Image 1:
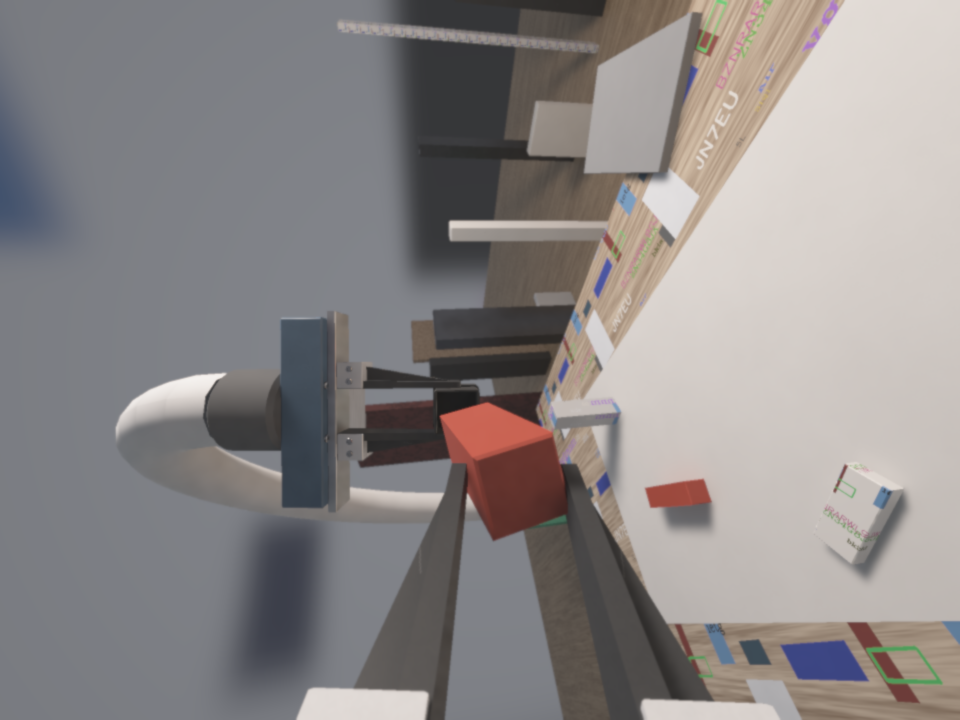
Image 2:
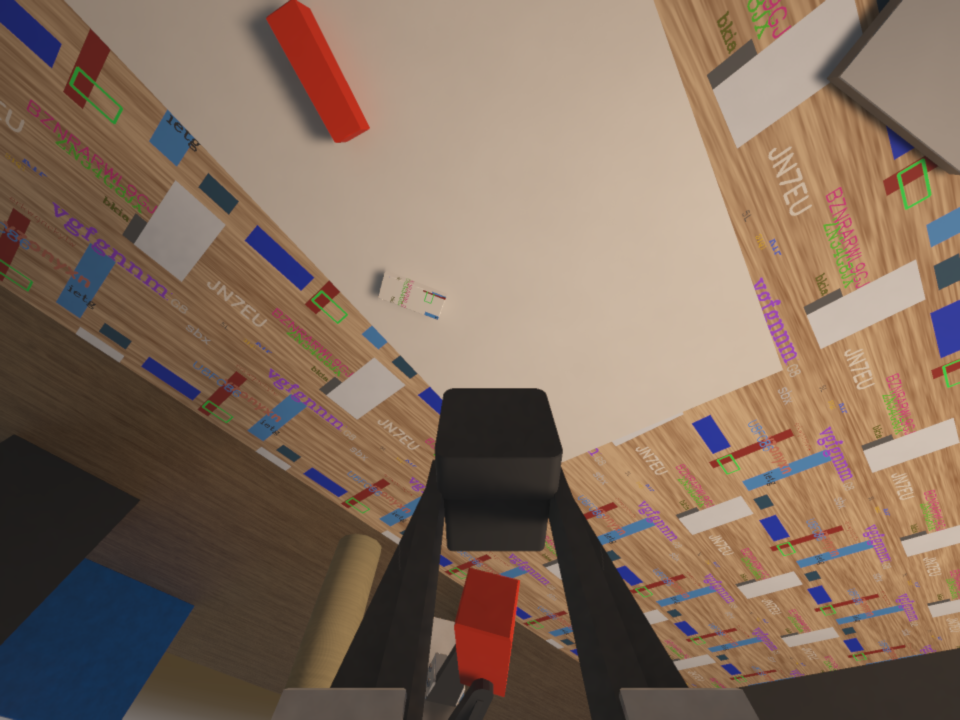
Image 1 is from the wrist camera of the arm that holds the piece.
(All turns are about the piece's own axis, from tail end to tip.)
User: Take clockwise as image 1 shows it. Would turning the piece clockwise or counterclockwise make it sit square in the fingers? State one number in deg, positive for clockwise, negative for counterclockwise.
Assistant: 14

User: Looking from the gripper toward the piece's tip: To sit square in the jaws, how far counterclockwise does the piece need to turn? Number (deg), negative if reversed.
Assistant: -14
